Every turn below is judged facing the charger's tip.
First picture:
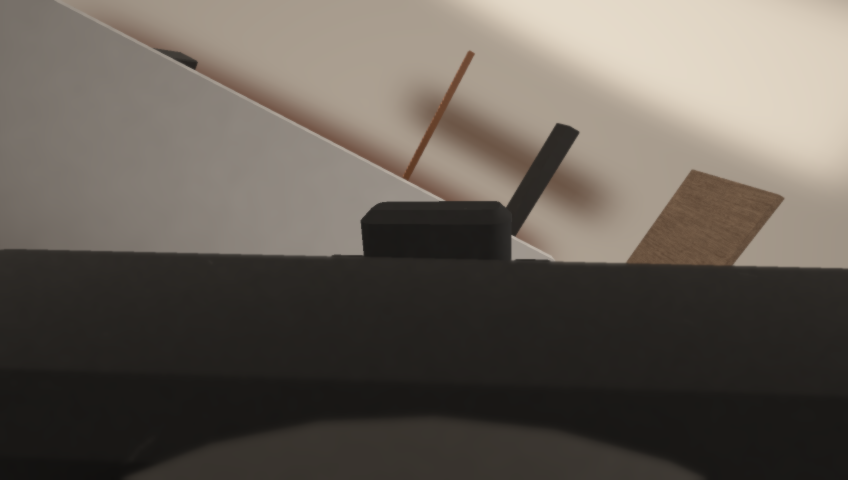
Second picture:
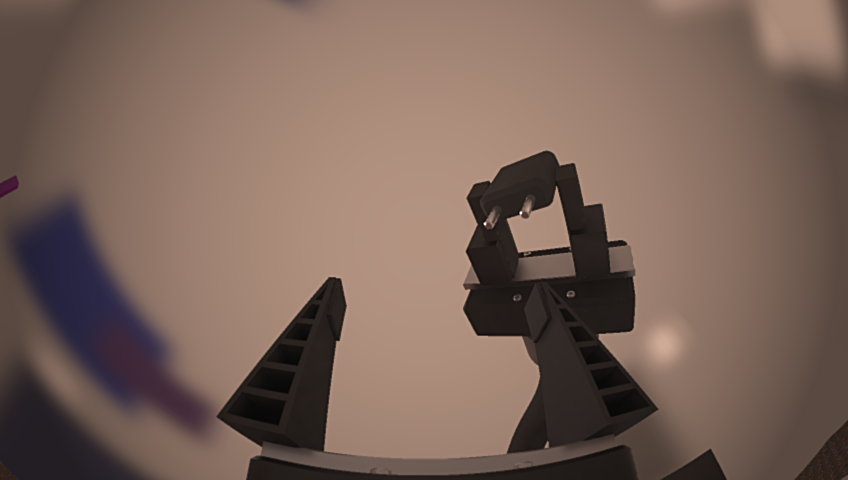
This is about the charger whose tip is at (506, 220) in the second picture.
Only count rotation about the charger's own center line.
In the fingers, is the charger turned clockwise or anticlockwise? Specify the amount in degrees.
Anticlockwise, 9 degrees
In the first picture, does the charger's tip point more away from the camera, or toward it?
Away
